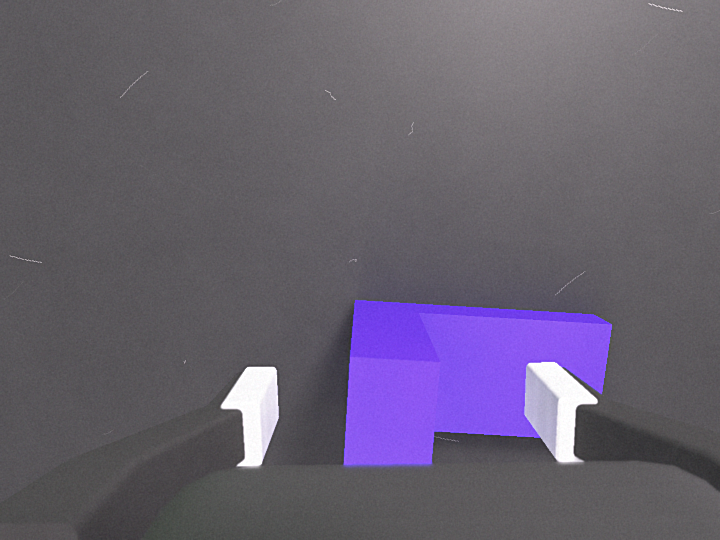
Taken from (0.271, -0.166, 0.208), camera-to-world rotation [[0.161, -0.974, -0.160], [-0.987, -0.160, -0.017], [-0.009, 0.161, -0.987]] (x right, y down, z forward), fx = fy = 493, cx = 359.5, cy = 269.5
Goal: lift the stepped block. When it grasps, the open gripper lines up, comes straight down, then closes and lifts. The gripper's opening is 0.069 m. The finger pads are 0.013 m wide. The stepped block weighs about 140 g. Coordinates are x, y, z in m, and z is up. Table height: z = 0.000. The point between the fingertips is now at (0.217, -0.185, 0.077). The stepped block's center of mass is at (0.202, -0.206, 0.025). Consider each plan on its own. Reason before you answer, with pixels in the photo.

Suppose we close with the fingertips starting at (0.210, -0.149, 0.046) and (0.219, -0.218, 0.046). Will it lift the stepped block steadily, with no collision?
Open fingertips: (287, 358) and (488, 365)
Their height above the table: 0.046 m
Way in: clear.
The fingers overlap it by 0.027 m from their tips.
Width at the pads: 0.025 m
Once gripped, the pads press on it head-on.
Weight: about 140 g
Center of mass: (435, 382), 0.025 m horizontally from the middle of where it's gripped
The pads can hold that.
Answer: Yes.

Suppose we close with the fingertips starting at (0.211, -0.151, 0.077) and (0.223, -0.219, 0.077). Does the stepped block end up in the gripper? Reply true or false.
Open fingertips: (277, 393) and (524, 389)
Their height above the table: 0.077 m
Way in: clear.
Between the pads: nothing. They close 0.004 m short of it.
Answer: false

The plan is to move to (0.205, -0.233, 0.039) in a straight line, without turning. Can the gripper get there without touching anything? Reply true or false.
Path of the gripper's tip: (401, 391) to (516, 401)
Height above the table: 0.077 m to 0.039 m
After 0.027 m, a finger hits the stepped block at (346, 437).
Answer: false
